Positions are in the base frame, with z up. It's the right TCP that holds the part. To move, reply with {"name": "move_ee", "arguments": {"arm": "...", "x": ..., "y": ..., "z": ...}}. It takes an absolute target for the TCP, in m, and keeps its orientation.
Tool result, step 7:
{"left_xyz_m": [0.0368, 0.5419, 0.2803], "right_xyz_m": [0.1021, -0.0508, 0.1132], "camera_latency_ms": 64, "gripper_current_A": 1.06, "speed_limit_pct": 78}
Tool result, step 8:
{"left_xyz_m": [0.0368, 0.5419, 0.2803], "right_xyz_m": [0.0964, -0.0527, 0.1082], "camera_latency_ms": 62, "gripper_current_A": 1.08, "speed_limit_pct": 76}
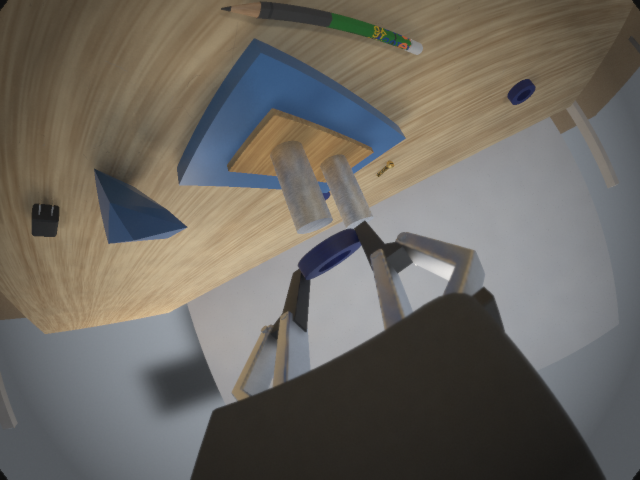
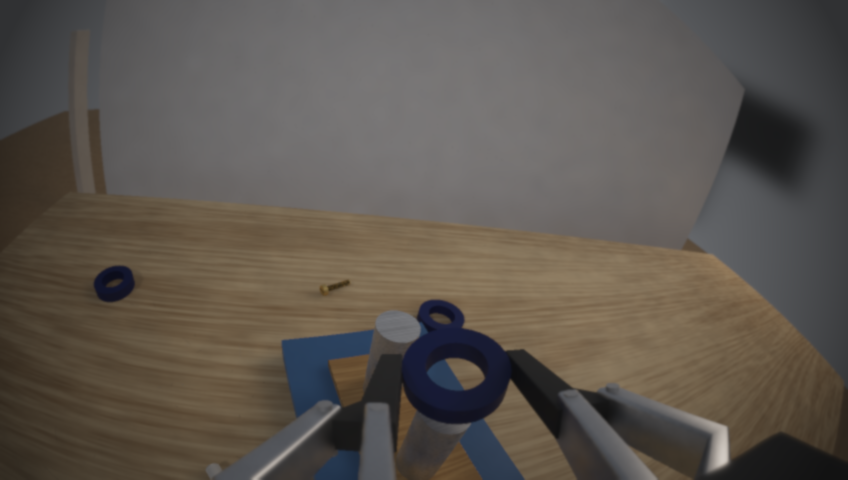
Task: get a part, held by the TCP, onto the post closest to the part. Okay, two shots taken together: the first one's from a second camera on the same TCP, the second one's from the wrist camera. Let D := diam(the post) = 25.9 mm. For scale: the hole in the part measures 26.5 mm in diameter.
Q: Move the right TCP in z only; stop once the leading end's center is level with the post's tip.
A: {"name": "move_ee", "arguments": {"arm": "right", "x": 0.0964, "y": -0.0527, "z": 0.0923}}
